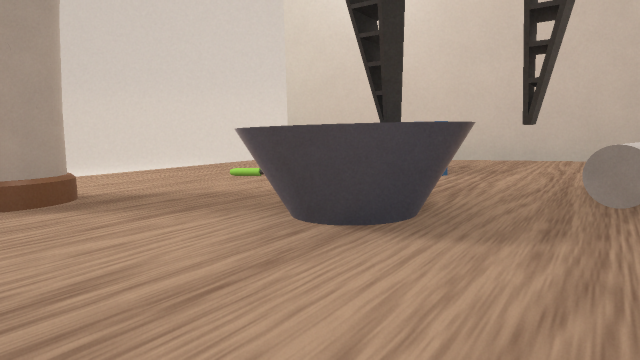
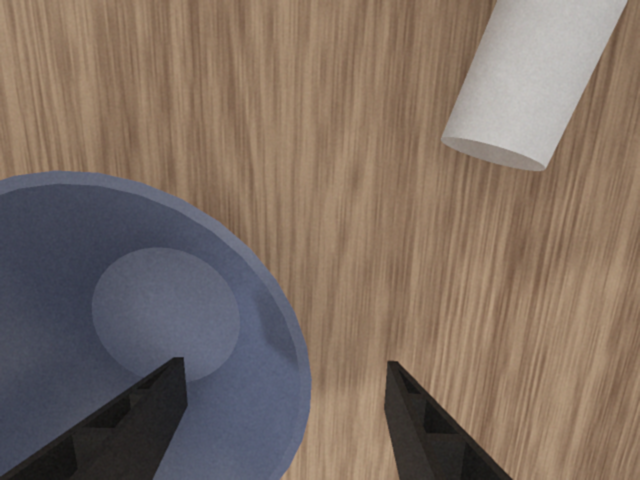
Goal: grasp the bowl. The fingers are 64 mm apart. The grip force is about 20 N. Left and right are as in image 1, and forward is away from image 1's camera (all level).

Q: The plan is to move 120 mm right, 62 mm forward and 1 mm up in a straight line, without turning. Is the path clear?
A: No
